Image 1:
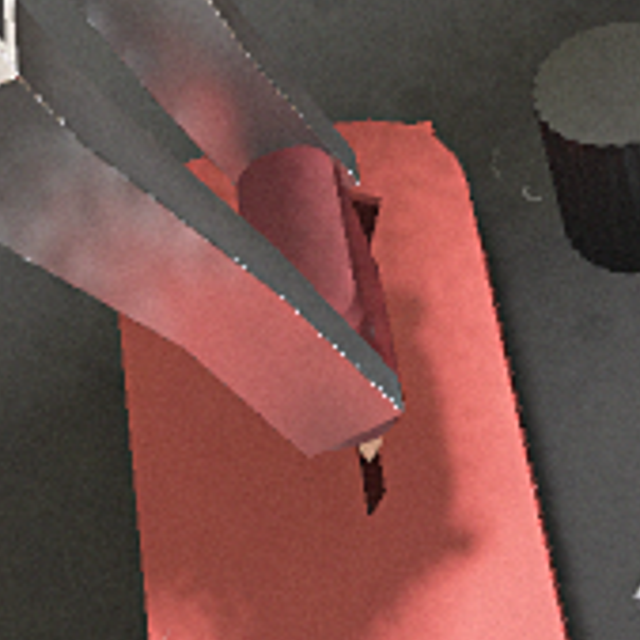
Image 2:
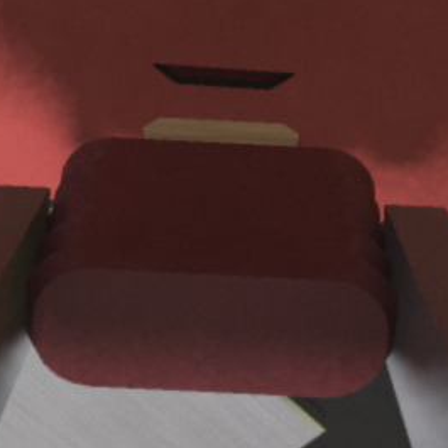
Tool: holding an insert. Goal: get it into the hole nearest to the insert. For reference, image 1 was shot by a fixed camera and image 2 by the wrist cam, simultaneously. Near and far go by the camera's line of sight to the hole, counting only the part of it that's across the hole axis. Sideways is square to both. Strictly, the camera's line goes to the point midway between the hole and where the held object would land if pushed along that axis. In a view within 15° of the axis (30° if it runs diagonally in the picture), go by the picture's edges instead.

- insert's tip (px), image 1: x=369, y=414
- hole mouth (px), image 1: x=369, y=459
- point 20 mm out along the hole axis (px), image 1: x=339, y=374
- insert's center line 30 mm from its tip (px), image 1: x=311, y=278
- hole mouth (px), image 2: x=223, y=77
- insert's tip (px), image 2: x=221, y=128
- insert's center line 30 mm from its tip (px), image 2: x=213, y=277
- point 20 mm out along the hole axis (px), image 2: x=215, y=160
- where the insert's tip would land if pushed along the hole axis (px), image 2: x=224, y=90
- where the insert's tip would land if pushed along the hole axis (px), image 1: x=383, y=454
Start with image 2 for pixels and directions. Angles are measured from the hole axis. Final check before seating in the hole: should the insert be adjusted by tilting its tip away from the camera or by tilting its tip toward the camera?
It should be adjusted by tilting its tip 3° toward the camera.
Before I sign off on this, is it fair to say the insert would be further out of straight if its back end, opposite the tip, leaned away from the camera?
No
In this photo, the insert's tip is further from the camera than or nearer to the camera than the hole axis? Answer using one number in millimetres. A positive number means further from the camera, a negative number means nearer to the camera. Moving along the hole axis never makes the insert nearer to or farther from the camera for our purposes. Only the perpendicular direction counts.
2.0
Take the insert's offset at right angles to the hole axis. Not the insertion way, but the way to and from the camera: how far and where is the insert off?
2.0 mm too far from the camera
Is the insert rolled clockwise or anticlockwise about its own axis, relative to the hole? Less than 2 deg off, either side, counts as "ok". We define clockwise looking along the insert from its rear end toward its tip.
ok
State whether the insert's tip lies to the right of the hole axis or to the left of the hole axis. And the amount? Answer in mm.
right, 0.4 mm
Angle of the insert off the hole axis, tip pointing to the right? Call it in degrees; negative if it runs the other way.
-1
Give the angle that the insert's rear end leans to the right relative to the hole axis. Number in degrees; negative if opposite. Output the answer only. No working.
1
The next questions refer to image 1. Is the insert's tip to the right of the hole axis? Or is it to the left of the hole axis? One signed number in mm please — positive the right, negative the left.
2.0
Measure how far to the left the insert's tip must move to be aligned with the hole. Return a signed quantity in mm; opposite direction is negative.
2.0
